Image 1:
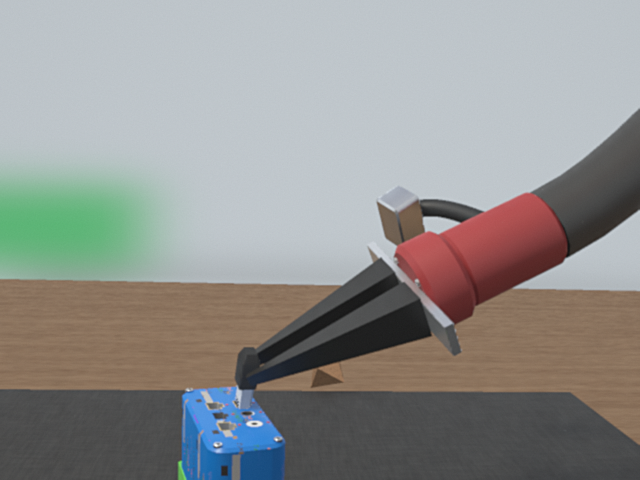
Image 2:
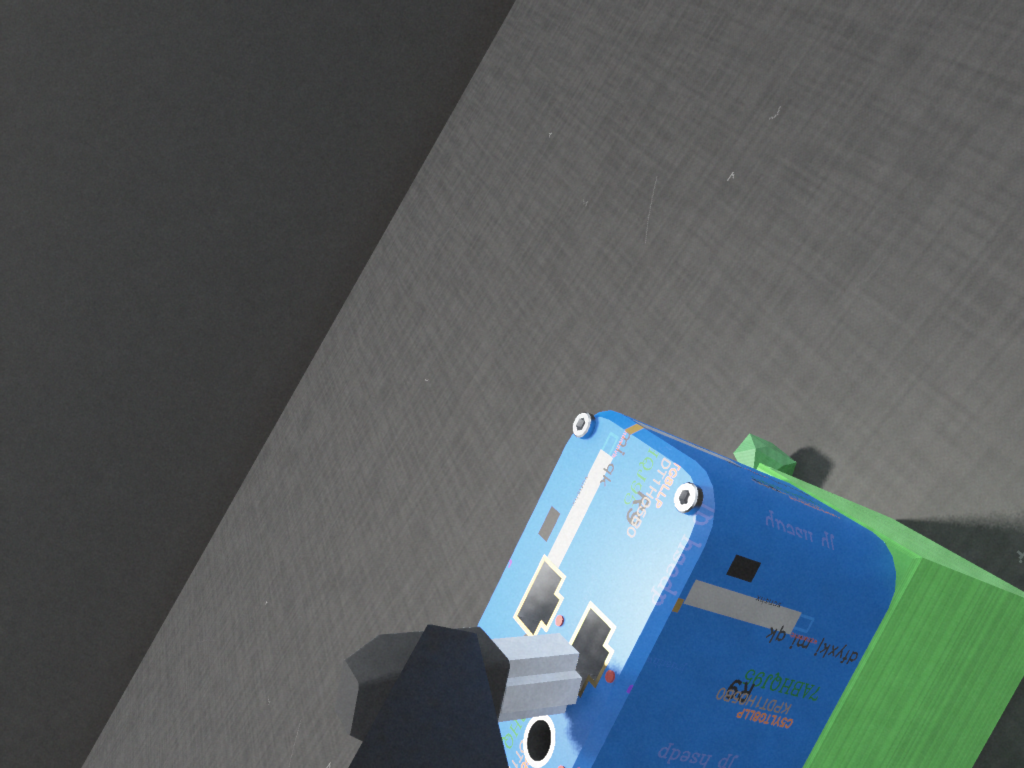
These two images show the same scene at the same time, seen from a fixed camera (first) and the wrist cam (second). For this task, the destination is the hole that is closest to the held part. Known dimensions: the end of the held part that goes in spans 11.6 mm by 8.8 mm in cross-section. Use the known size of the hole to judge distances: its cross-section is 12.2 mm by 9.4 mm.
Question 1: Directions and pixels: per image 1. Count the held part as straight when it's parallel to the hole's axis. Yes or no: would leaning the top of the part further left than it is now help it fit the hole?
yes
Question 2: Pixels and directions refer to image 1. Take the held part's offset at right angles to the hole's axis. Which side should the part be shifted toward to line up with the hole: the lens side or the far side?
the far side
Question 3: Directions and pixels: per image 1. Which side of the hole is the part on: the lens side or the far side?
the lens side
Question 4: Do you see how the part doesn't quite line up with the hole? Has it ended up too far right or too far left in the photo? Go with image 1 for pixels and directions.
It's ended up too far right.
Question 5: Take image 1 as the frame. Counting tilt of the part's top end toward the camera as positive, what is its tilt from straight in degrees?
14°
